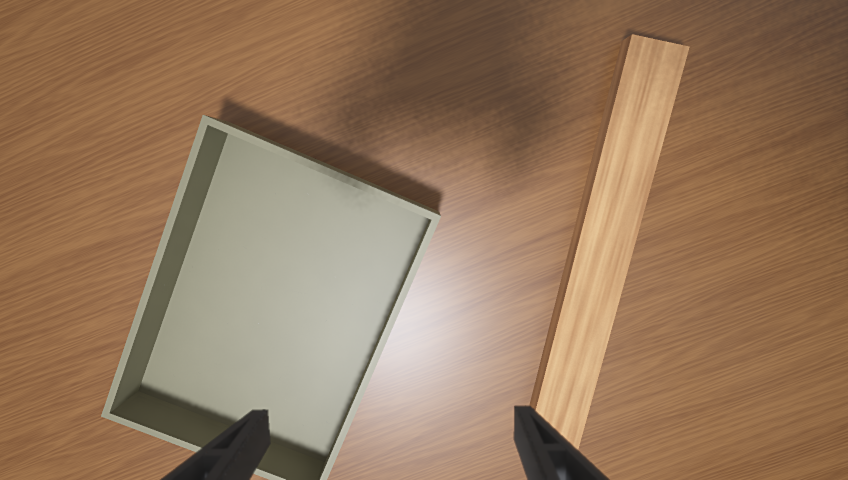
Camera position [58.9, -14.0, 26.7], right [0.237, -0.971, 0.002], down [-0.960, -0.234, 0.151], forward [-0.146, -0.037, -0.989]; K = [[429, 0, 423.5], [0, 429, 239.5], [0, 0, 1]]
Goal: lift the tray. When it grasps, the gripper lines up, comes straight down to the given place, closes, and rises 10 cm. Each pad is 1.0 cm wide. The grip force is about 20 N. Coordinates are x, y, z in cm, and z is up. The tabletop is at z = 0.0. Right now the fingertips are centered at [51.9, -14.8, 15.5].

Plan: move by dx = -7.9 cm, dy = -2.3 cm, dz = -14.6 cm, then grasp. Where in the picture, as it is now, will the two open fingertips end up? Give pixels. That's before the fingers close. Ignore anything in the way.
[361, 413] and [468, 411]

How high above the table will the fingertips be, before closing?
1.0 cm

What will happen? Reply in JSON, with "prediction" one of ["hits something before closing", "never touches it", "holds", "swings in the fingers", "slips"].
{"prediction": "hits something before closing"}

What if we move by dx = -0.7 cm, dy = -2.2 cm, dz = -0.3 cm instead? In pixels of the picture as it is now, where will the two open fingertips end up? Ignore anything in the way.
[342, 459] and [577, 456]

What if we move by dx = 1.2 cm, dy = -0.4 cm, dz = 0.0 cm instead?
[292, 391] and [539, 387]

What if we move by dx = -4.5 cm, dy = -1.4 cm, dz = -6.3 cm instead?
[331, 440] and [487, 438]

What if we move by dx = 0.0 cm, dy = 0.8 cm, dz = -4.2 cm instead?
[288, 356] and [470, 353]

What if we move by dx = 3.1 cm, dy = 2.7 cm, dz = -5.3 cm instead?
[264, 262] and [440, 260]

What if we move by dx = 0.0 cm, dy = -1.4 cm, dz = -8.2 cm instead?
[361, 331] and [506, 329]

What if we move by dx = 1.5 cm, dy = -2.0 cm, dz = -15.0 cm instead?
[391, 271] and [501, 270]
